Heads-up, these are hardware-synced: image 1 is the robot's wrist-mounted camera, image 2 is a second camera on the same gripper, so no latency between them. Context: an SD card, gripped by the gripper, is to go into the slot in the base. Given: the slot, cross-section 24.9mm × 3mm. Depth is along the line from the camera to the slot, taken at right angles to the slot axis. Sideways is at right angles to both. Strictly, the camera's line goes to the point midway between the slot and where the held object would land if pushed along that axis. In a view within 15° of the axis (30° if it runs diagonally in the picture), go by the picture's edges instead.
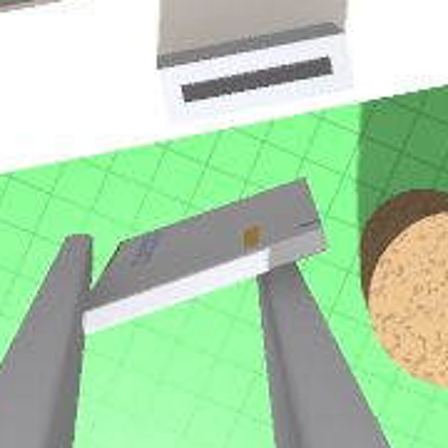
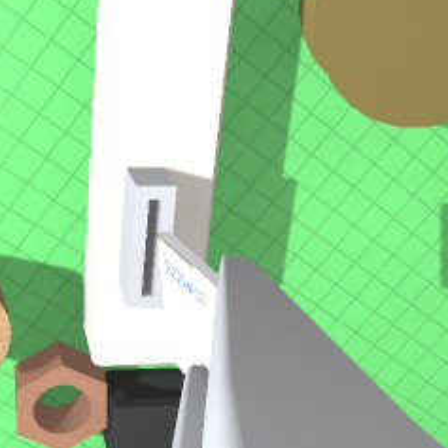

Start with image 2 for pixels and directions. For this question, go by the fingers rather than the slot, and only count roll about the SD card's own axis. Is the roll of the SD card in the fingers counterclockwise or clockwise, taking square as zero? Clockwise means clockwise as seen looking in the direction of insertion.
Counterclockwise
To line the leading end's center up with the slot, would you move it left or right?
Right
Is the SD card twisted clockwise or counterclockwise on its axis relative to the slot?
Counterclockwise
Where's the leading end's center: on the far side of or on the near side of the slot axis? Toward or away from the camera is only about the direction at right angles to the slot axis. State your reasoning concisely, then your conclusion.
Image 2: leading end at (168, 293), slot at (151, 249)
Image 1: leading end at (215, 217), slot at (257, 79)
Let g be the gap along the axis, d the offset away from image 2's camera, and s the offset to the right in image 2
s ≈ -0.8 mm
In image 2 it looks 8.5 mm out along the axis: 0.45 g + 0.89 d = 8.5
In image 1 it looks -12.5 mm across the axis (right is positive): 0.99 d - 0.17 s = -12.5
Solving: g = 44.1 mm, d = -12.8 mm
Answer: Near side
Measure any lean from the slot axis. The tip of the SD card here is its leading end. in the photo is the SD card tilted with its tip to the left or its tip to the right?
left
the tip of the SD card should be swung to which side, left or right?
right
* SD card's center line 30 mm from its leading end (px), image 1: (203, 276)
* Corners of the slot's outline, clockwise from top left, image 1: (180, 85), (329, 55), (333, 73), (184, 103)
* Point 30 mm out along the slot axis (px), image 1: (279, 120)
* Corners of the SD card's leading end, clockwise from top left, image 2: (156, 232), (167, 230), (179, 351), (168, 354)
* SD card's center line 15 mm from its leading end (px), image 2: (201, 329)
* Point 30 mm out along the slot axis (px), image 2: (180, 310)
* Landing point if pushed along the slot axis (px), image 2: (126, 205)
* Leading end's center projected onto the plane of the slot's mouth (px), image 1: (198, 132)
